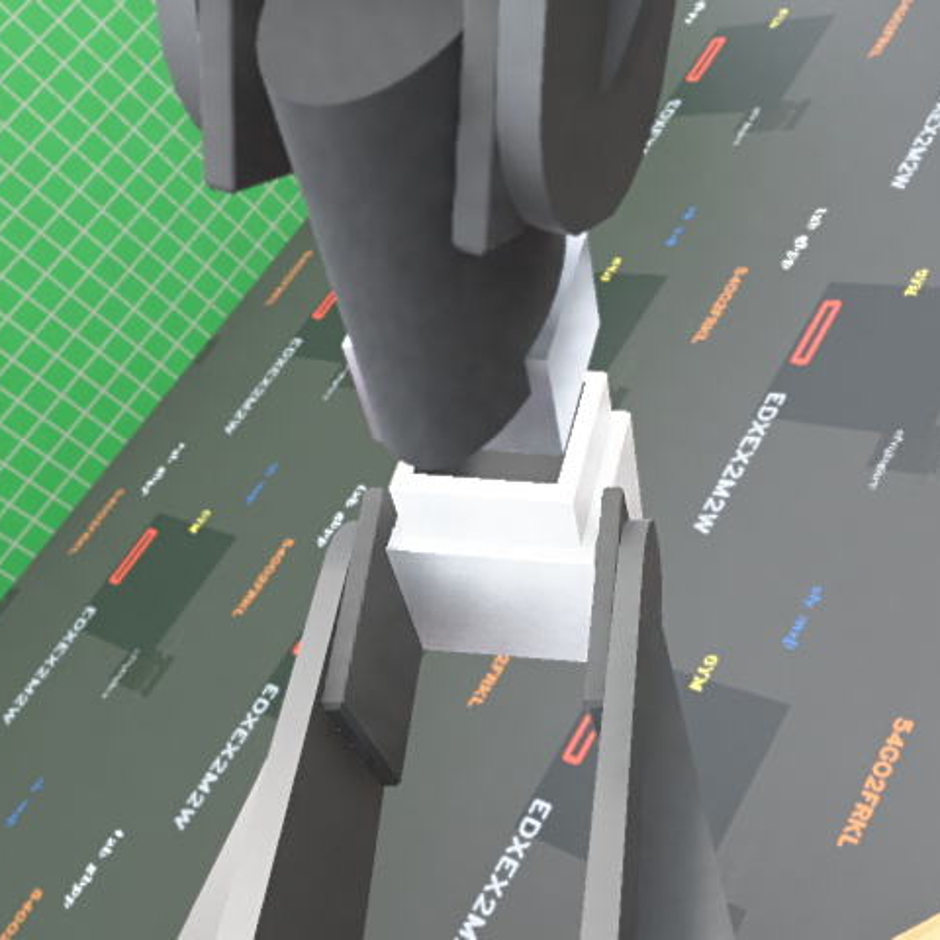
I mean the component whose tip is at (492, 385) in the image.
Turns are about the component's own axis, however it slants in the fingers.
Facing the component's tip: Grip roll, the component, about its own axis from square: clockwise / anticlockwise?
clockwise
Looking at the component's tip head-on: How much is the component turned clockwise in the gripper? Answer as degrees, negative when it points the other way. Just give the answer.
11
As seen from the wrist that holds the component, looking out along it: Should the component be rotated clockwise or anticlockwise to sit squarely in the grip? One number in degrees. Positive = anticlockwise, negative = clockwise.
-11
